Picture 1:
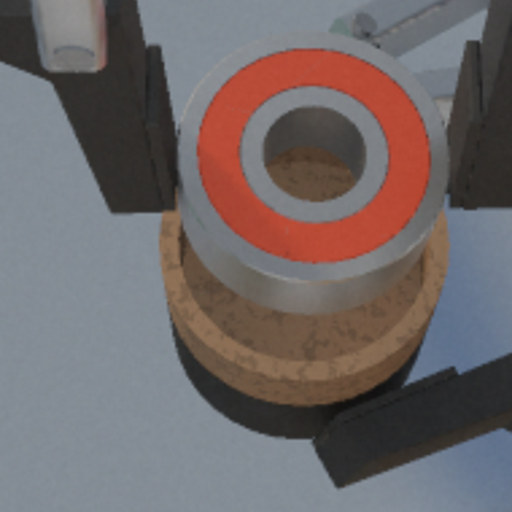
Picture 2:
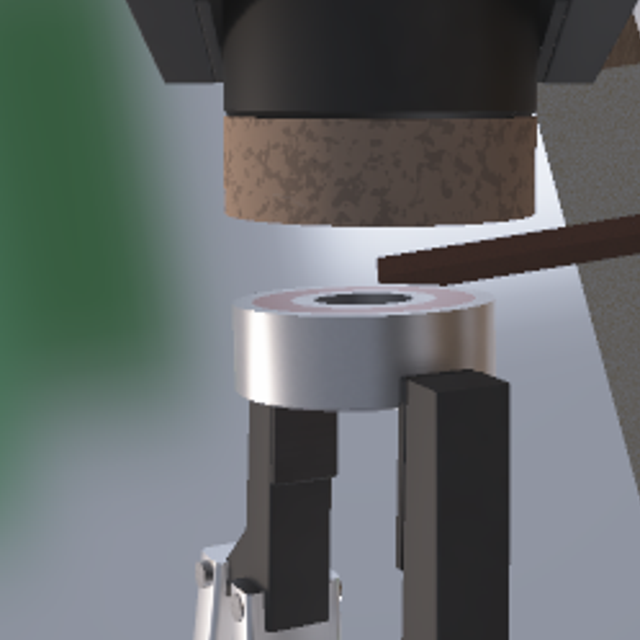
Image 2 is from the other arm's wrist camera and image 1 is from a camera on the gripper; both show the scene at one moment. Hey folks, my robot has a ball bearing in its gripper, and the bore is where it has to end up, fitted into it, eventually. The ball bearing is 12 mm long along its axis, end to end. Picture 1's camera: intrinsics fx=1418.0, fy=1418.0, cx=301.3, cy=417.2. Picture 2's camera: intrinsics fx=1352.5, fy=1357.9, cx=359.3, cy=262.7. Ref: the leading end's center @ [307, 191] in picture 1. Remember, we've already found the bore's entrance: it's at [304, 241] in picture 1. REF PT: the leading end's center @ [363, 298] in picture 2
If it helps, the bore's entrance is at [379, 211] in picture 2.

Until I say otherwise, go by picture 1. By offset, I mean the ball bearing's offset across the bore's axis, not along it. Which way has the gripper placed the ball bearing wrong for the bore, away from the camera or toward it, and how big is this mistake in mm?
Away from the camera, 2.5 mm.
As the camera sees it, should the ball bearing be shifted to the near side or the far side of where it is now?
the near side
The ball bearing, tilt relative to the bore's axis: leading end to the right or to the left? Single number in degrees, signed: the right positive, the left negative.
-2
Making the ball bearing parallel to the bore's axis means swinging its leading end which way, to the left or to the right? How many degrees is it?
Right, 2°
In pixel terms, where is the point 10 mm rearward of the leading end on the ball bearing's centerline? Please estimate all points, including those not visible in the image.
[313, 160]
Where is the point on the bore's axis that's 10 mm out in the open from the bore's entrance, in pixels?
[307, 214]
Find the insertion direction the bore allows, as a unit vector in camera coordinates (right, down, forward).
[-0.03, 0.26, 0.96]
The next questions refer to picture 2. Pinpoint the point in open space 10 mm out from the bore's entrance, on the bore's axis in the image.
[379, 282]
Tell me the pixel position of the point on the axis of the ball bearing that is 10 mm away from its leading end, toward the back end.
[365, 369]
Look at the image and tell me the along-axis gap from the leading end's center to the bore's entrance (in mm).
12.1 mm
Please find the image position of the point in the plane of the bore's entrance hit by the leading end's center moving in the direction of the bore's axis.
[363, 212]
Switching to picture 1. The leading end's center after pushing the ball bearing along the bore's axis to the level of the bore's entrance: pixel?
[304, 225]
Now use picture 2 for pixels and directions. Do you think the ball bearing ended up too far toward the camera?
Yes
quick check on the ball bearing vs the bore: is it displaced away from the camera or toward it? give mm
toward the camera, 1.3 mm
